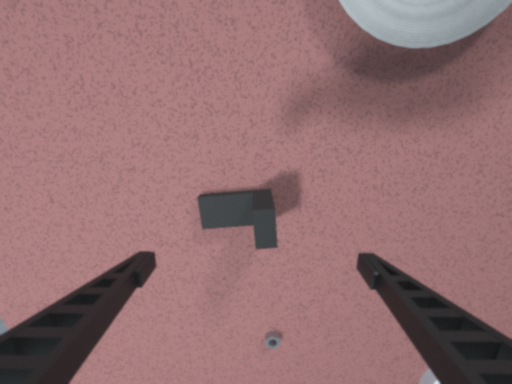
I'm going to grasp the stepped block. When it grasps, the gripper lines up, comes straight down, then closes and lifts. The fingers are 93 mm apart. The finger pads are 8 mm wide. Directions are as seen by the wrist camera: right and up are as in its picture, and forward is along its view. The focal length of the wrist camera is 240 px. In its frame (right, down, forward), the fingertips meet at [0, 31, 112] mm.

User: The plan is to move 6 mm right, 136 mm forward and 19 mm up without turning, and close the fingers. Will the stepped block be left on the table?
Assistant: No.

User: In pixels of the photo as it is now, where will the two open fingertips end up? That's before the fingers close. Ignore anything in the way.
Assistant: [217, 203] and [307, 204]

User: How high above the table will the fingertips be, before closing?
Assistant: 36 mm
